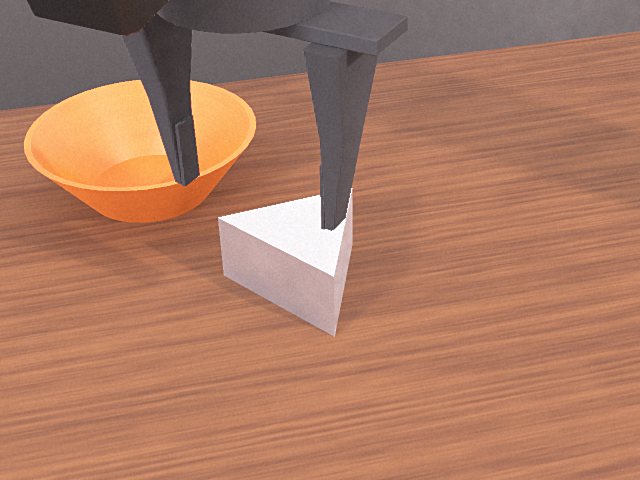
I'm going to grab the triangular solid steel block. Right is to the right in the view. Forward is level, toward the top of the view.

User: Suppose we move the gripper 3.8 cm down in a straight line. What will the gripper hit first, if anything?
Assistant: Nothing
